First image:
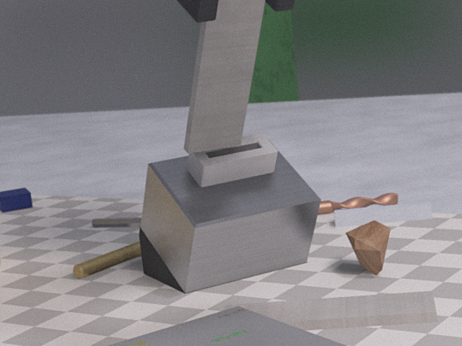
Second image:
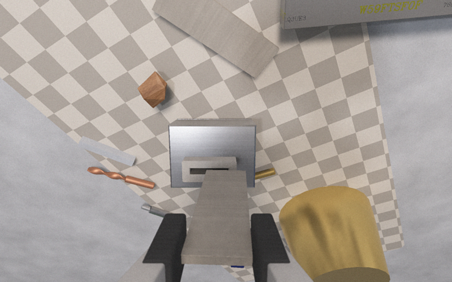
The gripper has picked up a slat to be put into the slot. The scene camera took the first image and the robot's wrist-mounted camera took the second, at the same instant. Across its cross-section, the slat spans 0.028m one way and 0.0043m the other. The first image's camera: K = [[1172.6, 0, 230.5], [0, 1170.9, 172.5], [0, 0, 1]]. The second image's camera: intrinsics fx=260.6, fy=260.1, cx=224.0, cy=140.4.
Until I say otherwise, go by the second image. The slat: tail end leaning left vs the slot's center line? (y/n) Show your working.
Tip at (226, 172)
50 mm back along its center line: (222, 209)
If it were straight, that would be at (226, 202)
The difference has a component of 3.9 px left
At about 1.88 px/mm, that's 3.9 / 1.88 = 2.1 mm
Its tail end leans asin(2.1 / 50) = 2° that way, so its tip points right
Answer: yes
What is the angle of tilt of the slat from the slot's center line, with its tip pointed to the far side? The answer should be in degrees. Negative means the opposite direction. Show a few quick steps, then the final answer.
If it were straight, the slat would be seen about 18° from end-on
It's seen about 23° from end-on
Its tail end leans 23 - 18 = 5° to the far side, so its tip points to the near side
Answer: -5
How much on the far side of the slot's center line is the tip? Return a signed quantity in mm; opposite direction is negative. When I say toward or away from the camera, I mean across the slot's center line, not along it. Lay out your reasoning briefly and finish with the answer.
The second image: tip at (226, 172), slot at (209, 171)
The first image: tip at (212, 147), slot at (234, 149)
Let g be the gap along the axis, d the offset away from the second image's camera, and s the offset to the right in the second image
s ≈ 12.2 mm
In the second image it looks -1.2 mm out along the axis: 0.31 g + 0.94 d - 0.1 s = -1.2
In the first image it looks -0.8 mm out along the axis: 0.82 g + 0.5 d - 0.27 s = -0.8
Solving: g = 3.8 mm, d = -1.2 mm
Answer: -1.2
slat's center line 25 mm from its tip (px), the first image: (219, 100)
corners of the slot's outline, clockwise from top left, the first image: (205, 151), (257, 141), (262, 146), (209, 157)
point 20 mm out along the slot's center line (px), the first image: (239, 114)
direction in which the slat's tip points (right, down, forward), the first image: [-0.14, 0.85, 0.51]
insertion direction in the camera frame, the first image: [-0.13, 0.80, 0.59]
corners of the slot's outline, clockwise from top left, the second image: (189, 168), (228, 168), (228, 174), (189, 174)
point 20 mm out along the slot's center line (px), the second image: (207, 181)
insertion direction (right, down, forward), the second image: [0.00, -0.19, 0.98]
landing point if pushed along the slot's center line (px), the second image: (226, 171)
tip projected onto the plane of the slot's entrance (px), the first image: (211, 154)
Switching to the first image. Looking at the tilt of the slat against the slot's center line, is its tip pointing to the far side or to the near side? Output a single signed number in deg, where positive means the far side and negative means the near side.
-5
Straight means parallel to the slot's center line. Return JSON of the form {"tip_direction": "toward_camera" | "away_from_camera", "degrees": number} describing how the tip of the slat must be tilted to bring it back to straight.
{"tip_direction": "away_from_camera", "degrees": 5}
